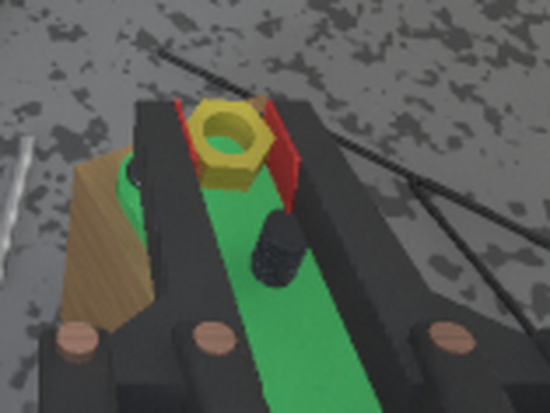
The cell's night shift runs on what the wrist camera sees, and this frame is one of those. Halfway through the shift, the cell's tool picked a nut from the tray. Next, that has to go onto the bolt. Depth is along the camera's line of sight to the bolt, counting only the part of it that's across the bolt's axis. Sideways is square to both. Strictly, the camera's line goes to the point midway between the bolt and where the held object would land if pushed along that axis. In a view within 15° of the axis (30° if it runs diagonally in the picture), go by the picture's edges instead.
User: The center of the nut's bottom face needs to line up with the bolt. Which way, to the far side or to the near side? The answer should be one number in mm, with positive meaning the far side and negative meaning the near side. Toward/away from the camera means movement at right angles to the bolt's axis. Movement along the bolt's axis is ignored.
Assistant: -3.9
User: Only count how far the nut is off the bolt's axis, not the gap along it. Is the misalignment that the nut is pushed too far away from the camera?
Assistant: Yes
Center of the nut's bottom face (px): (221, 157)
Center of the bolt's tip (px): (289, 227)
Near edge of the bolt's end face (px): (283, 247)
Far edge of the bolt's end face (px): (295, 209)
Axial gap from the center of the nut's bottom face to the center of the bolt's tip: 6.0 mm
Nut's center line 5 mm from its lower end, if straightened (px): (226, 139)
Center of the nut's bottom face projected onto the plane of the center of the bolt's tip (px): (215, 176)
